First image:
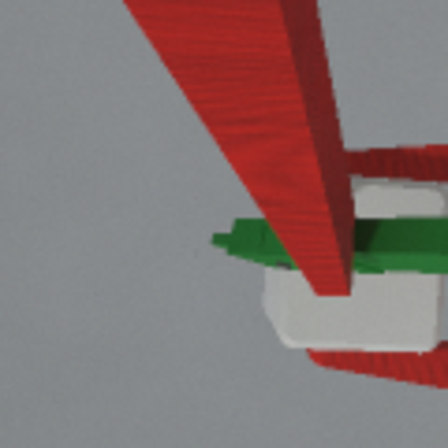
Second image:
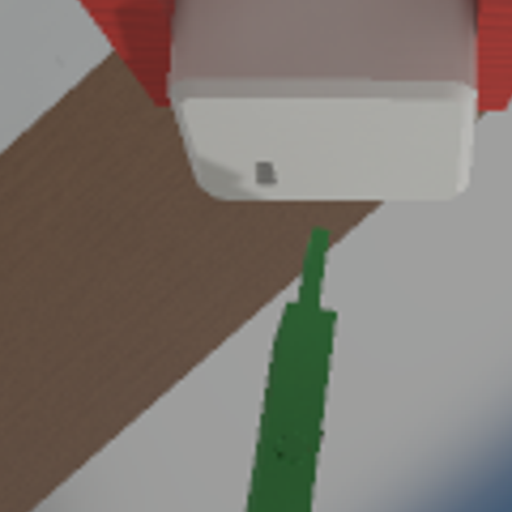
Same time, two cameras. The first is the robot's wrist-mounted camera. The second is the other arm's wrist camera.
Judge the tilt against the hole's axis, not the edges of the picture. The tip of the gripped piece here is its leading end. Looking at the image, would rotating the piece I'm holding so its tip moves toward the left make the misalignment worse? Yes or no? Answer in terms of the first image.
Yes

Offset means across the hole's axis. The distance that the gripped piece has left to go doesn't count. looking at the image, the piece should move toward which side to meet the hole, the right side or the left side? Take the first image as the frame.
the right side

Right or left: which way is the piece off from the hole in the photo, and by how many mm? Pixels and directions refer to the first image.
Left, 15 mm

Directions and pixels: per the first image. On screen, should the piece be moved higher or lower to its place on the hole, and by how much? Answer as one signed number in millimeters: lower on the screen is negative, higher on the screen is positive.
+3 mm

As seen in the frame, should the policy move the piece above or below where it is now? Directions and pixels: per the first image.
Above

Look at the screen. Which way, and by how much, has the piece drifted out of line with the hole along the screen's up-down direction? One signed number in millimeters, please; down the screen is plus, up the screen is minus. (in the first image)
+3 mm

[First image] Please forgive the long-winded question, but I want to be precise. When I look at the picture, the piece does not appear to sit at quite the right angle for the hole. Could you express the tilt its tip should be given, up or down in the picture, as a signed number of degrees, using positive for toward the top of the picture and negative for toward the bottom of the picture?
+3°

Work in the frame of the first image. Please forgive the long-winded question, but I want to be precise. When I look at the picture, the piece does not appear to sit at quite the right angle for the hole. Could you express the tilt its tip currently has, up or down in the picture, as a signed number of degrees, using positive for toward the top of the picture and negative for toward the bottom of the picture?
-3°

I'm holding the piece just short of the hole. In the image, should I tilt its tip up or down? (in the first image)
Up

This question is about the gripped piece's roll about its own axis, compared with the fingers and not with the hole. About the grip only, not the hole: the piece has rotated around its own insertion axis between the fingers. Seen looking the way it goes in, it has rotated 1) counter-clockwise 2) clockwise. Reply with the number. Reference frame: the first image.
2

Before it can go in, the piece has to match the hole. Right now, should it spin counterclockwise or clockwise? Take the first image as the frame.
counterclockwise

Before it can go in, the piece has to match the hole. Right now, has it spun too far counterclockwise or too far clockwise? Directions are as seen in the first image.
clockwise
